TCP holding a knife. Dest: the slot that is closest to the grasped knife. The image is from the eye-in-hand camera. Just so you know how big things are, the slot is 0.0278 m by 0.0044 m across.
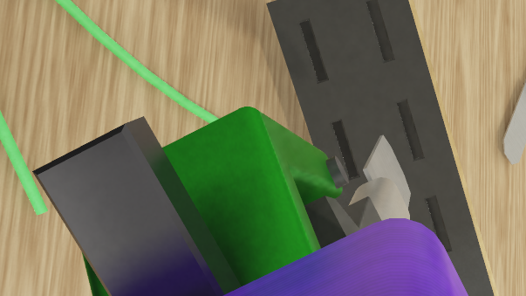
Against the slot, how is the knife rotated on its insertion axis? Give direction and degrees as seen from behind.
Anticlockwise 8°
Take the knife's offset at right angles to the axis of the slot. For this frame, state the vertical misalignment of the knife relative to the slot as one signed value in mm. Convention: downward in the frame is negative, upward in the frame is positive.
-2.2 mm
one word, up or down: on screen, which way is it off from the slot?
down
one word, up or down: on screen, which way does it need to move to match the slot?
up
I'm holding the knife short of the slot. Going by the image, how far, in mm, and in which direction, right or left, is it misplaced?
5.3 mm, left
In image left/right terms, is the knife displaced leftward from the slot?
Yes
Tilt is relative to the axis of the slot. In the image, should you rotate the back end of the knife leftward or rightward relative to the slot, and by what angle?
Rightward, 3°
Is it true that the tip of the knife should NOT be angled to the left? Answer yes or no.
no
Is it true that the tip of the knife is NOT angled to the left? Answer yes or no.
yes
